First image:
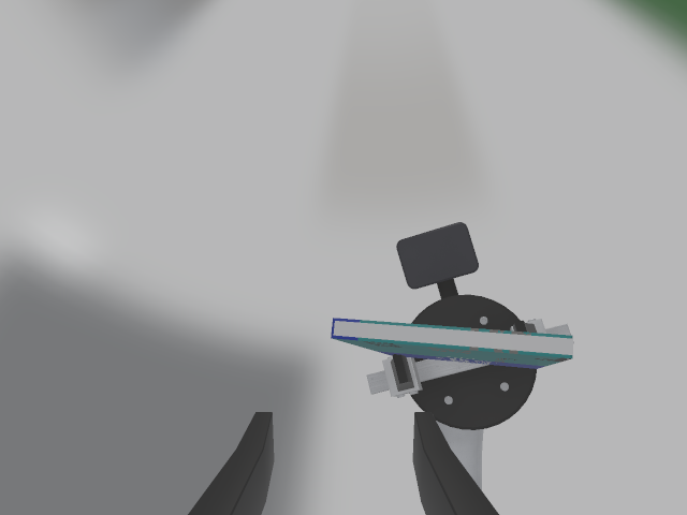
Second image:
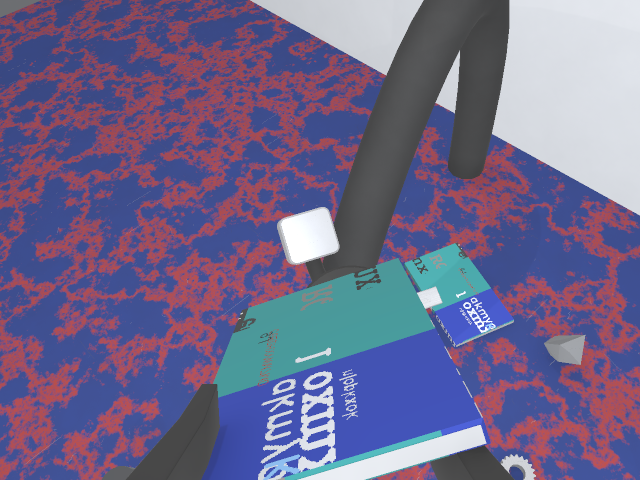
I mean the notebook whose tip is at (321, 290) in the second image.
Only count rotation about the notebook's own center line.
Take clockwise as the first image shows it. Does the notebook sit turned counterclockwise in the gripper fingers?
No
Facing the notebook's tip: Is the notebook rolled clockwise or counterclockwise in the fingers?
Clockwise
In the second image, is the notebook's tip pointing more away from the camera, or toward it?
Away
